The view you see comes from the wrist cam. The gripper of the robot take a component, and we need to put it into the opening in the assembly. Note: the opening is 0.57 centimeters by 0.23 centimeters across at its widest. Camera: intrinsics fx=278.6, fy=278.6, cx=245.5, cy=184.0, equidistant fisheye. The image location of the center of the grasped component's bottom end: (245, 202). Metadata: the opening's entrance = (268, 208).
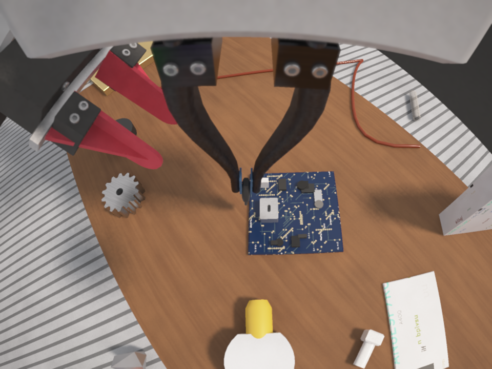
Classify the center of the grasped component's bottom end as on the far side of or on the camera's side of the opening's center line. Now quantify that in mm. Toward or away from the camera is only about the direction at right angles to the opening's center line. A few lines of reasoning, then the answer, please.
Tip at (245, 202), opening at (268, 208)
Gap along the axis ≈ 6.6 mm
Pushed straight in, it lands at (246, 205)
Its miss has a component of 6.3 px away from the camera
Scale that way ≈ 1.24 px/mm
Offset = 6.3 / 1.24 = 5.1 mm
So: Far side, 5.1 mm
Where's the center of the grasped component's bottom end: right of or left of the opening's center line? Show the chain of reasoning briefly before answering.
Tip at (245, 202), opening at (268, 208)
Gap along the axis ≈ 6.6 mm
Pushed straight in, it lands at (246, 205)
Its miss has a component of 21.2 px left
Scale that way ≈ 1.37 px/mm
Offset = 21.2 / 1.37 = 15.5 mm
So: Left
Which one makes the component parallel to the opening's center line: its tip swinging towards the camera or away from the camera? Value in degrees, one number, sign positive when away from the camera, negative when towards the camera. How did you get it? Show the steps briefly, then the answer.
Tip at (245, 202)
30 mm back along its center line: (245, 184)
If it were straight, that would be at (240, 181)
The difference has a component of 3.3 px towards the camera
At about 1.4 px/mm, that's 3.3 / 1.4 = 2.4 mm
Its top leans asin(2.4 / 30) = 5° that way, so its tip points away from the camera
So: -5
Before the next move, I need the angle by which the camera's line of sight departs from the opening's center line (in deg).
24°
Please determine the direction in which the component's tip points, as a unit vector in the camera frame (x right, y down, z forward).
[0.00, 0.42, 0.91]
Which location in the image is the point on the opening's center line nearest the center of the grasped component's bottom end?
(268, 204)
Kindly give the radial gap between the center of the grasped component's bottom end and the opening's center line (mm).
16.3 mm
